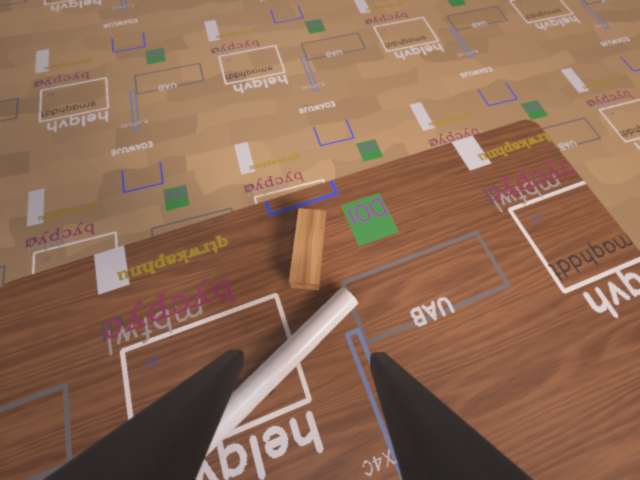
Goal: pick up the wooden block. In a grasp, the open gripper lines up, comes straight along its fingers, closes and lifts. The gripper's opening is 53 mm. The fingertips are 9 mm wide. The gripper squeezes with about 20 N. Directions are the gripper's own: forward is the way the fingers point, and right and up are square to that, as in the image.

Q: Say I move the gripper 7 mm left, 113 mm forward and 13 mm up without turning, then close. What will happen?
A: It's held firmly, and lifts cleanly.
